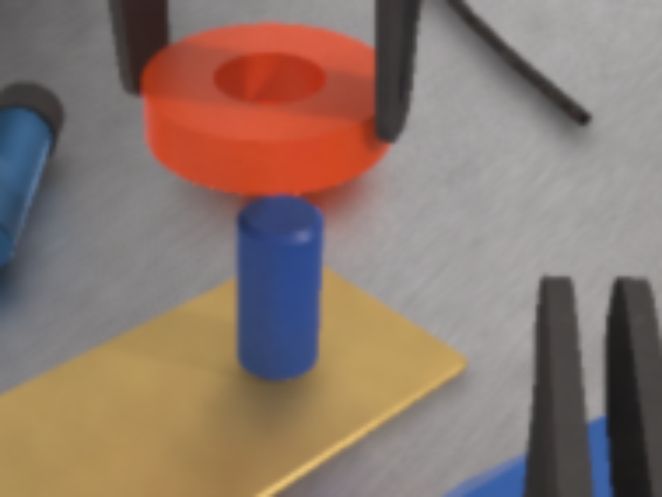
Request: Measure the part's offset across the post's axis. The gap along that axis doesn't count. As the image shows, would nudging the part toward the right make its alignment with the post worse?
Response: No

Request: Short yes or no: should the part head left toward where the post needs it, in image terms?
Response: No

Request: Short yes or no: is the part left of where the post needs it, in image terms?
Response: Yes

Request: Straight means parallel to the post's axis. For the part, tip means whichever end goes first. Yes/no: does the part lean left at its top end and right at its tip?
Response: yes
